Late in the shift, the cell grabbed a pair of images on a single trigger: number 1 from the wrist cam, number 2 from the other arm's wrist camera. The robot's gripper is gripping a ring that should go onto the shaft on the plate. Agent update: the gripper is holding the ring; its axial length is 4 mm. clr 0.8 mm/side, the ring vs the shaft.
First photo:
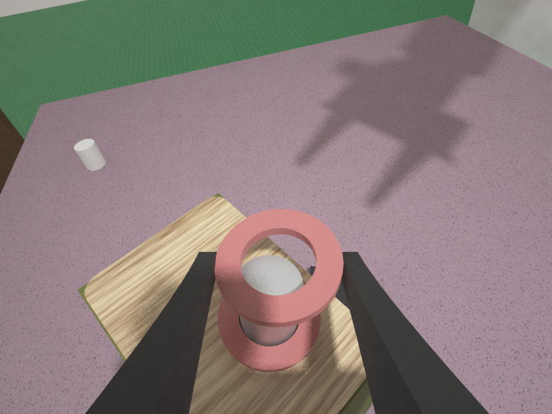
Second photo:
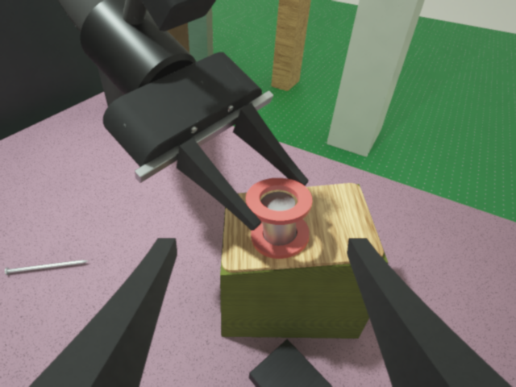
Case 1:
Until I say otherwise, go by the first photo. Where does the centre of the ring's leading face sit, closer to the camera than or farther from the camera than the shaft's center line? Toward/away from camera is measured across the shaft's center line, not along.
Farther
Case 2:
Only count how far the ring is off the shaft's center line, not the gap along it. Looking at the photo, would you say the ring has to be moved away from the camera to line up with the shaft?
No
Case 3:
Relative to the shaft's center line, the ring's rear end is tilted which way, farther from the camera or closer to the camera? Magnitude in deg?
Farther, 3 deg
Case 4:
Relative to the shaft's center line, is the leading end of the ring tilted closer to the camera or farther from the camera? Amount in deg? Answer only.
Closer, 3 deg
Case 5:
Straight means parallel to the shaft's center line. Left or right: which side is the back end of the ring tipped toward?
Left
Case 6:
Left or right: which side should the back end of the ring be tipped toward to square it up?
Right
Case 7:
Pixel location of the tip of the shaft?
(268, 285)
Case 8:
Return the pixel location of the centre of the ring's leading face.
(278, 265)
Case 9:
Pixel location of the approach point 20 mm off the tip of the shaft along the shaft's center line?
(268, 259)
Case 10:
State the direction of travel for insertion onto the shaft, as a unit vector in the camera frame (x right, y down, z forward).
[0.00, 0.60, 0.80]
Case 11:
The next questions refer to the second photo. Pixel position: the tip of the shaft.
(277, 203)
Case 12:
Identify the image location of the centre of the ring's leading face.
(278, 202)
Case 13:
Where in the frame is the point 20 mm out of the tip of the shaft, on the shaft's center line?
(275, 181)
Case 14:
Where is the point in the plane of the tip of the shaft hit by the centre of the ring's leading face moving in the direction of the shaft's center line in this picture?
(279, 209)
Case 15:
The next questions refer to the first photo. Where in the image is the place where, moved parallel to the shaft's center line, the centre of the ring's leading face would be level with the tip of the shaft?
(278, 273)
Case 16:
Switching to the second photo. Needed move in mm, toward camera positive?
-6 mm
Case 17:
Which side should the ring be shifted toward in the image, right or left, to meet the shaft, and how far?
Left, 1 mm
